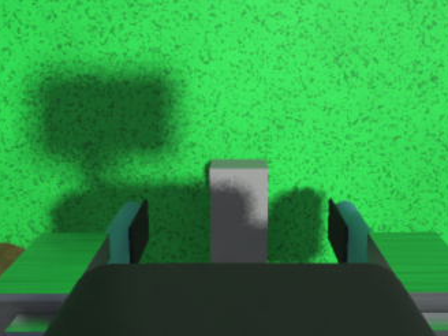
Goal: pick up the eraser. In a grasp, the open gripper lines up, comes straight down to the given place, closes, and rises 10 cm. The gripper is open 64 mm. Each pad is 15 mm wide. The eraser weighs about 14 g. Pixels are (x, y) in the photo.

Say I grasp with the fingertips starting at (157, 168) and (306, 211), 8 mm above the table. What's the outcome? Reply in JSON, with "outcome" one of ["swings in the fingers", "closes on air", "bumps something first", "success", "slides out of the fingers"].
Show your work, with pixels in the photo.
Way in: clear.
The fingers overlap it by 5 mm from their tips.
Width at the pads: 28 mm
Once gripped, the pads press on it head-on.
Weight: about 14 g
Center of mass: (238, 229), 17 mm horizontally from the middle of where it's gripped
The pads can hold that.
Answer: {"outcome": "success"}
